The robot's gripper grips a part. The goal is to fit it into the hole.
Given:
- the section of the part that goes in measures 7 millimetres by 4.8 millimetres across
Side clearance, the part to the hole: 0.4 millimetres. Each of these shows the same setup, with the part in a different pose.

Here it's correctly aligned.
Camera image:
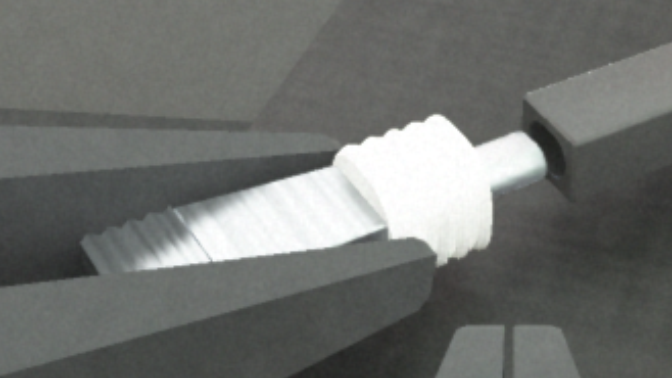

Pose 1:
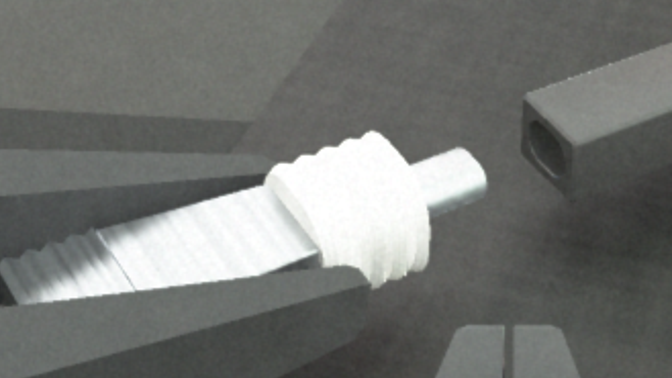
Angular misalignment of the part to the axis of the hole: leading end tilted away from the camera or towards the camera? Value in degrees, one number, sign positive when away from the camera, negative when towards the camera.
1
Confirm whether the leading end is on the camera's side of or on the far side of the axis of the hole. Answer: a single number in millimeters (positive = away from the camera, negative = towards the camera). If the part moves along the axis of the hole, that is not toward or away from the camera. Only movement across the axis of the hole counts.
-3.2
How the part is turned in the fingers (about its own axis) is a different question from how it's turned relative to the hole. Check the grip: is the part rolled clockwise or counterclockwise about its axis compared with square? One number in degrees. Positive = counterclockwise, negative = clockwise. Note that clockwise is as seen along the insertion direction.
-2
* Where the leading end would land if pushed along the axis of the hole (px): x=556, y=141
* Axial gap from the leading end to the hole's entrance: 11.6 mm

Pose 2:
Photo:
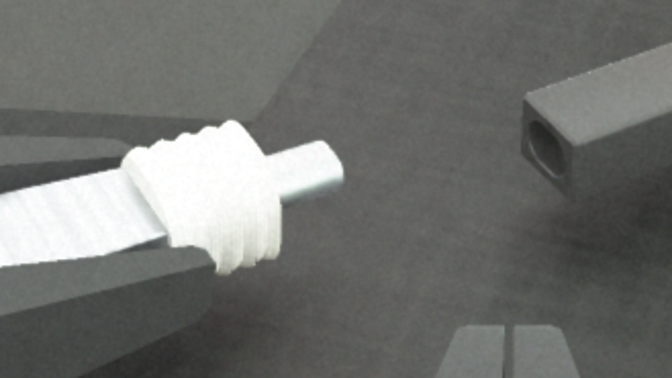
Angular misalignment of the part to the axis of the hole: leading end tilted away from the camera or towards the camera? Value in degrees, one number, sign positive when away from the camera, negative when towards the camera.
2
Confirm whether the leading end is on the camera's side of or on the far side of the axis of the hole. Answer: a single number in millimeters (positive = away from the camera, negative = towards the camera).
6.4
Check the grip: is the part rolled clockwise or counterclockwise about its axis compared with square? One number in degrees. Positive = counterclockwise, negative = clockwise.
-3
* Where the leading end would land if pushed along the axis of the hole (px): x=504, y=103
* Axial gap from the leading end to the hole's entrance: 23.9 mm

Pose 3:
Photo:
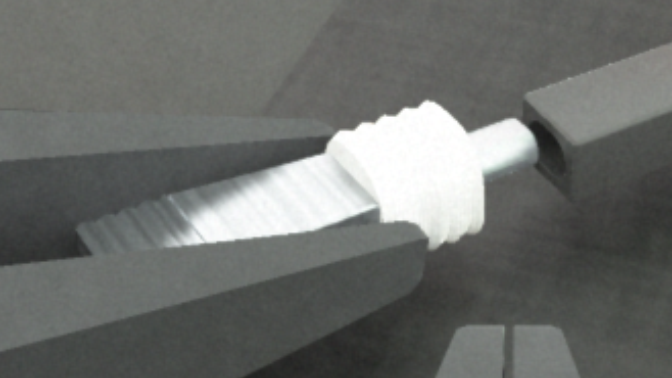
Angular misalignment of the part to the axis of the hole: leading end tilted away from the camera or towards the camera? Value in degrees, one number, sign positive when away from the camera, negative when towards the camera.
0
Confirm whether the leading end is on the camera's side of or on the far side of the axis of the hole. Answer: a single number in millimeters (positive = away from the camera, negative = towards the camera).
1.6
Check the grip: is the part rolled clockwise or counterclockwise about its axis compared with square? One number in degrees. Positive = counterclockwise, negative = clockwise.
5
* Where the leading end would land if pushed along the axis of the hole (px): x=535, y=136
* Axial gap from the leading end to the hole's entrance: 1.7 mm

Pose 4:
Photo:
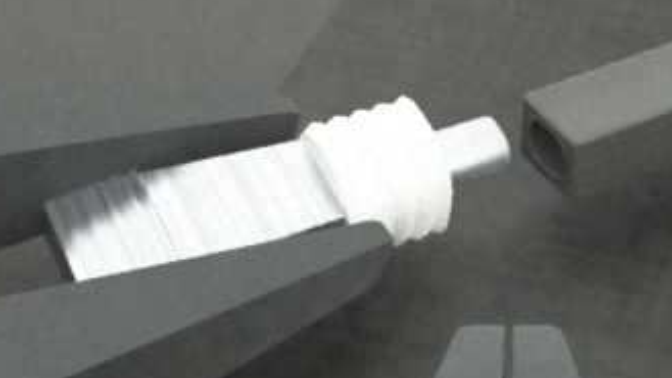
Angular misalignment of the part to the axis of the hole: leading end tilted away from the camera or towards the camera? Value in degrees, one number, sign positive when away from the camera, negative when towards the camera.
-2
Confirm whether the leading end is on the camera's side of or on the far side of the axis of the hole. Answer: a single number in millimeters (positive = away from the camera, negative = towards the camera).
3.0
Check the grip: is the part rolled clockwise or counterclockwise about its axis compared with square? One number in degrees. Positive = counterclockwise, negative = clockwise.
0
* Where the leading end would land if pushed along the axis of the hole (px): x=527, y=130
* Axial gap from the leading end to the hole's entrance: 4.3 mm

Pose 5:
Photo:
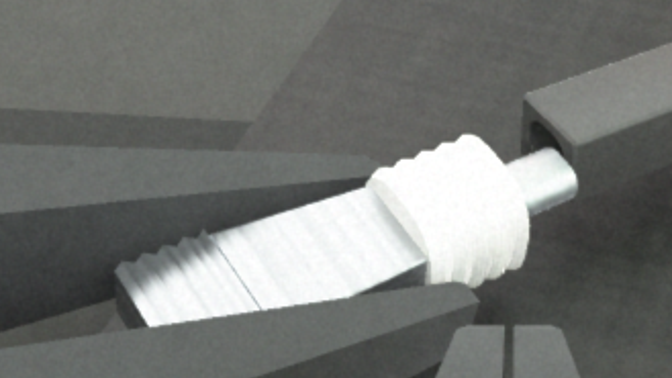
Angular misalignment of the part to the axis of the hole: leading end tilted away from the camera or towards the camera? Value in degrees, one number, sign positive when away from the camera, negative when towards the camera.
2
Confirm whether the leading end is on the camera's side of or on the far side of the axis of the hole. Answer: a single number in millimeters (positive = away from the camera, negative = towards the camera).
-3.1
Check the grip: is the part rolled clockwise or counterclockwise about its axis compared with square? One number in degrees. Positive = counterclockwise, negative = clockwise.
-4
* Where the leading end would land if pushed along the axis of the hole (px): x=566, y=169
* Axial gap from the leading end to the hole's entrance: 0.9 mm

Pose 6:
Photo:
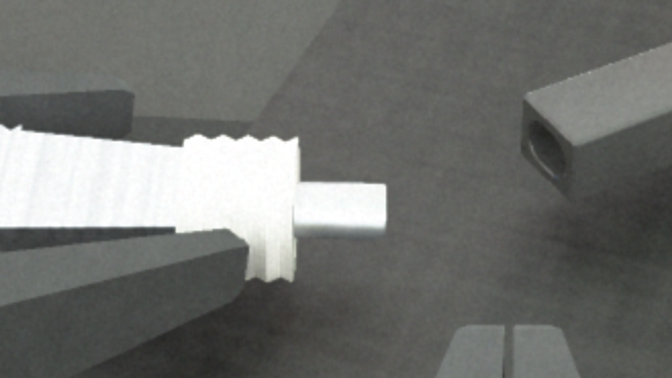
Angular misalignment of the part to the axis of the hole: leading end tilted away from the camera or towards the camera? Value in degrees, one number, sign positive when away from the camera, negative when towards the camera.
-21
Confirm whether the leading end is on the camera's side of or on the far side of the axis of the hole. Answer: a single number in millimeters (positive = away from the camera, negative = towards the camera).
1.6
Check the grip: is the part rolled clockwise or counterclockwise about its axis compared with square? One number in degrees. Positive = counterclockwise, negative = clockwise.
-8
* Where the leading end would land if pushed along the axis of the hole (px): x=541, y=153
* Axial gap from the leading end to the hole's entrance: 21.4 mm

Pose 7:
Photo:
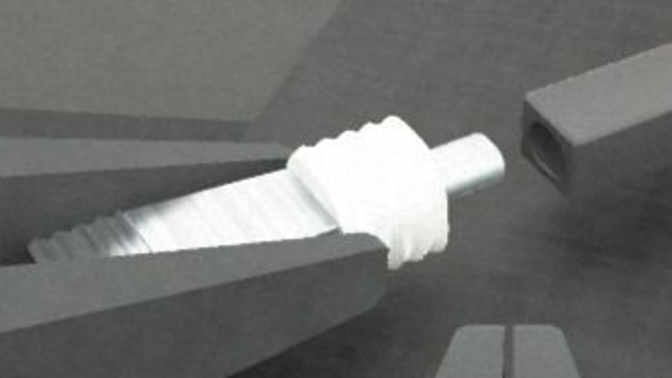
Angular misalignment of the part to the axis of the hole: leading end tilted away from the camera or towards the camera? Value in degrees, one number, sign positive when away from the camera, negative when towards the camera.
0
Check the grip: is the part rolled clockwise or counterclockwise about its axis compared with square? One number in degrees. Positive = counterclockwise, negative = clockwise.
-4
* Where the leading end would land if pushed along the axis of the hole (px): x=542, y=137
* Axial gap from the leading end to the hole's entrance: 7.4 mm
